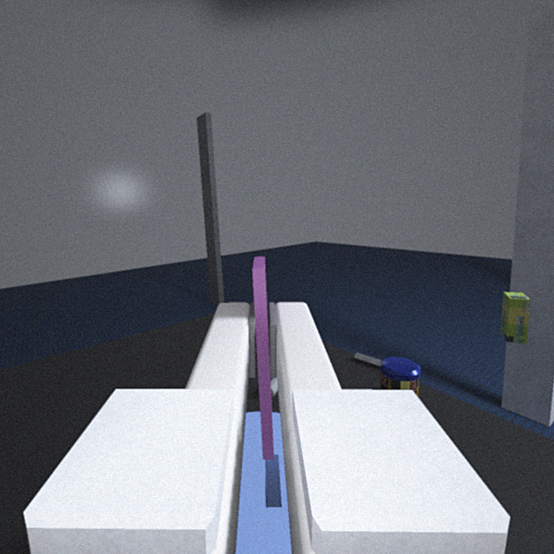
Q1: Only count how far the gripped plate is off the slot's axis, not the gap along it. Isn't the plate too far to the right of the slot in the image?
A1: No

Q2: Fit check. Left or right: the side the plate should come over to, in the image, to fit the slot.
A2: Right

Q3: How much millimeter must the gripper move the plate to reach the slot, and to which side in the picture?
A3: 1.0 mm to the right
